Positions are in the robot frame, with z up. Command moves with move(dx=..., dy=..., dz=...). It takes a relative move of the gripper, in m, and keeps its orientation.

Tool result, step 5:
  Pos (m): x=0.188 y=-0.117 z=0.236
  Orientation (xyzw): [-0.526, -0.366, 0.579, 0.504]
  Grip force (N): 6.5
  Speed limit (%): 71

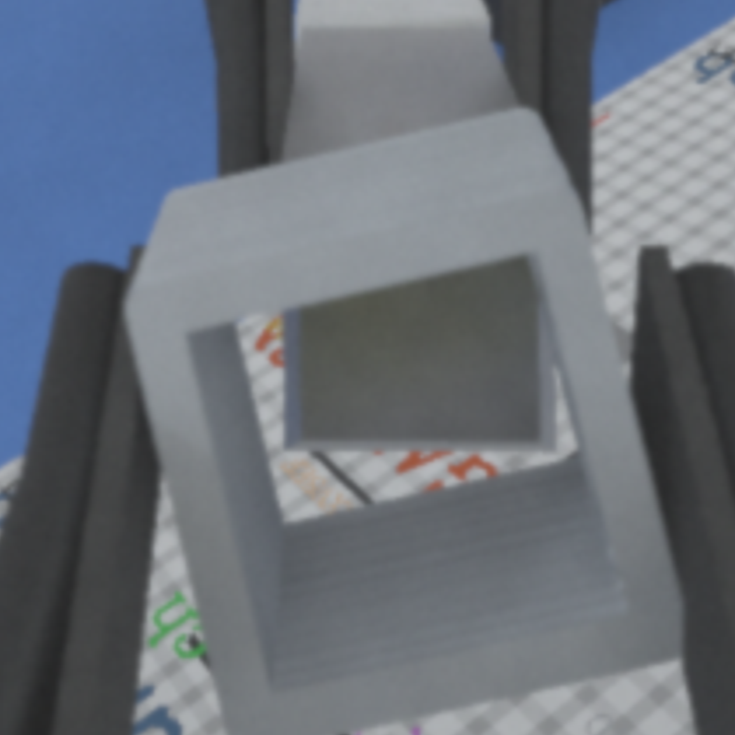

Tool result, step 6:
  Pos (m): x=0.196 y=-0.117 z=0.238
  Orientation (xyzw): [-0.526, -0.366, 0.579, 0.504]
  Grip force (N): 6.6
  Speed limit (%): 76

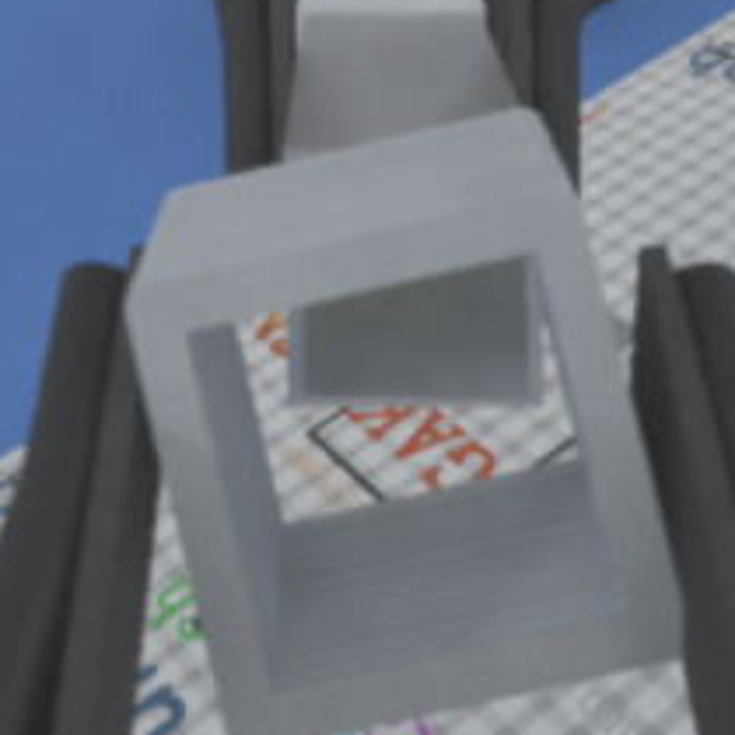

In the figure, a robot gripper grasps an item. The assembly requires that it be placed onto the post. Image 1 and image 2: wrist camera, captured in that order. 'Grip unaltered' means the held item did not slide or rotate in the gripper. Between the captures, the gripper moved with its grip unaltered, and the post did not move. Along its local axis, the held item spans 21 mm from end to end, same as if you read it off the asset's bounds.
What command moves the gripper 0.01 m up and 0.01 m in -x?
move(dx=-0.010, dy=0.000, dz=0.010)

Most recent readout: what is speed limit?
76%

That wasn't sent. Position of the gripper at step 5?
x=0.188 y=-0.117 z=0.236
